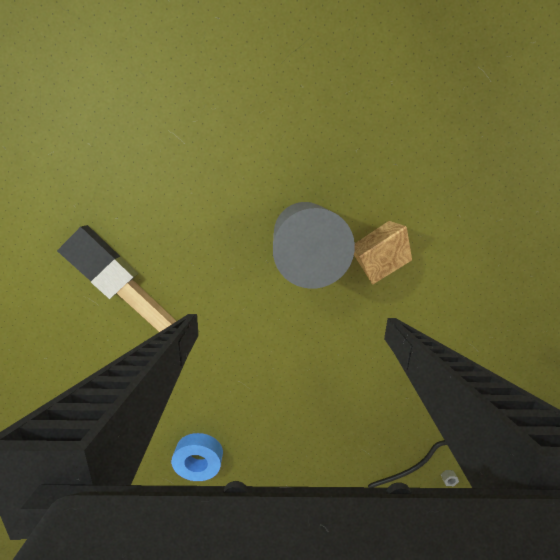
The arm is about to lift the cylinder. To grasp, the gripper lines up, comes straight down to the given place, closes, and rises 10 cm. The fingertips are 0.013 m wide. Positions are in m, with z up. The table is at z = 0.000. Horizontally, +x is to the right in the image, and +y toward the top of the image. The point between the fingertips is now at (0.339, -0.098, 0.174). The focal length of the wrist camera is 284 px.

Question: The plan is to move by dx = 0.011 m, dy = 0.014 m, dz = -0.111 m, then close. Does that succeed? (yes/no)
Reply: yes

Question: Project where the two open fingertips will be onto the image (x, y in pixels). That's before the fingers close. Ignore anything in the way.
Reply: (241, 251) and (353, 254)

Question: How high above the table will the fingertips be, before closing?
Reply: 0.063 m
